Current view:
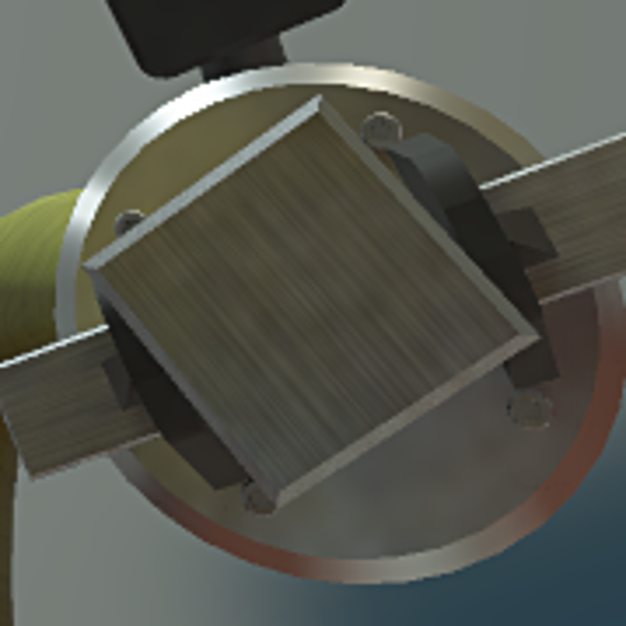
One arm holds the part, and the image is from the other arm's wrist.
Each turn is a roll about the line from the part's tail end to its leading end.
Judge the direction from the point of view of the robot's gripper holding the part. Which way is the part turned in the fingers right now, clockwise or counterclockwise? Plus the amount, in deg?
clockwise, 14°
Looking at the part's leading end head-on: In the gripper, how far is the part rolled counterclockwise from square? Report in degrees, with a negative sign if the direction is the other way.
+14
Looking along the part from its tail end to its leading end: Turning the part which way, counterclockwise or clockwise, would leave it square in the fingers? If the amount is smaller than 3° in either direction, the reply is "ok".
counterclockwise
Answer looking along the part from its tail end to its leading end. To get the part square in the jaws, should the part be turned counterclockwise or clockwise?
counterclockwise
